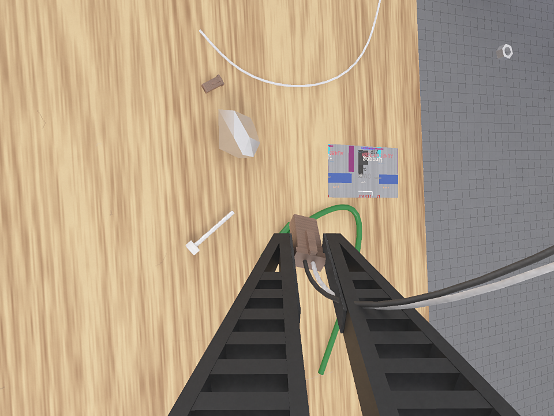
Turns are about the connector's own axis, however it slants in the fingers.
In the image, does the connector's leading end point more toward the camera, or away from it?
Away
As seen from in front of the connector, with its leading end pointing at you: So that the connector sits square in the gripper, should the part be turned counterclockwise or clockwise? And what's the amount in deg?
17° clockwise
